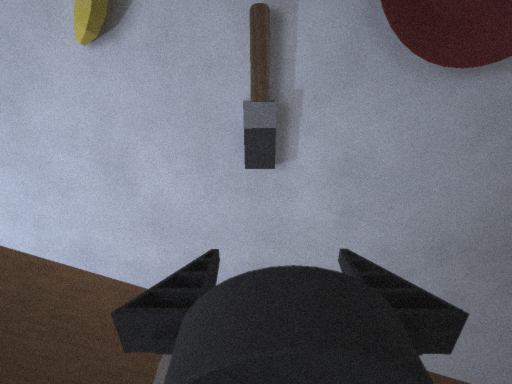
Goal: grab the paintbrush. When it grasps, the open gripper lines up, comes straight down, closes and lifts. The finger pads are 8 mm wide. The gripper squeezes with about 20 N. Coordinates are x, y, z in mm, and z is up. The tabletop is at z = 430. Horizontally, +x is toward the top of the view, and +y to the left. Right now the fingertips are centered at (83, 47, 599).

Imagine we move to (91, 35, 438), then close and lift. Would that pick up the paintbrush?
No.
